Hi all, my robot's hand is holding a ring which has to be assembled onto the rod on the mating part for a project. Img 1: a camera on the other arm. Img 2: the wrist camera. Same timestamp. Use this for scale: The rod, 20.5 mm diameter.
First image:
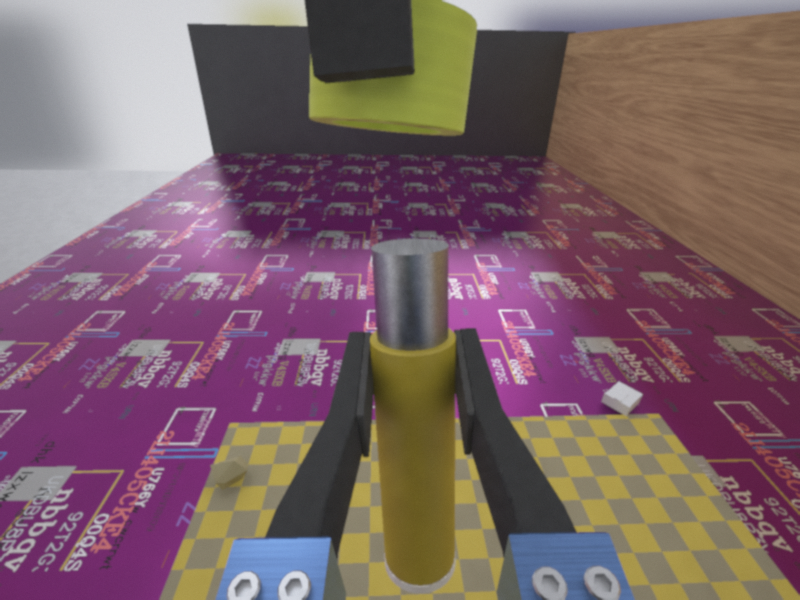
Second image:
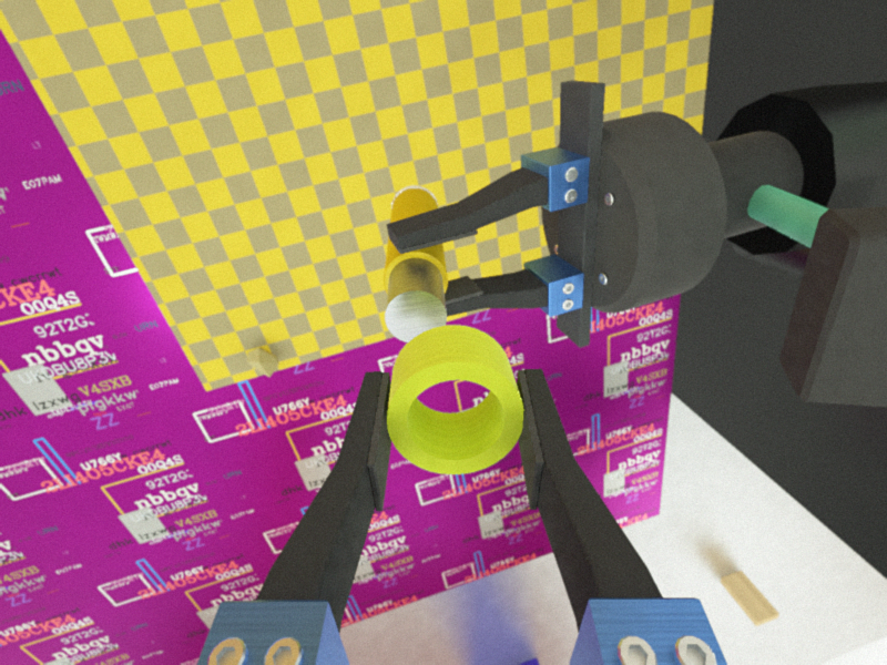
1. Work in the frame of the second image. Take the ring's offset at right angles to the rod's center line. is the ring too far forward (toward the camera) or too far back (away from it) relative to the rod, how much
too far back, 3.3 mm
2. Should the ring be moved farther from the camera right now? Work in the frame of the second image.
No
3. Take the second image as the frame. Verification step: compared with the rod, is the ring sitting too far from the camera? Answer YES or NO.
YES
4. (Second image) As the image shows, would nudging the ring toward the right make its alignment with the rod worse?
Yes
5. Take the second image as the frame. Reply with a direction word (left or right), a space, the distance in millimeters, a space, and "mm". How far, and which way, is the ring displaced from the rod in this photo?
right 9.8 mm
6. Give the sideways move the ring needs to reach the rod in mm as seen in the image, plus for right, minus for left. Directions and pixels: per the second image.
-9.8 mm
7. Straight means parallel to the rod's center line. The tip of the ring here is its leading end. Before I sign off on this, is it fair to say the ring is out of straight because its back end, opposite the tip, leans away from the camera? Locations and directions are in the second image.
No
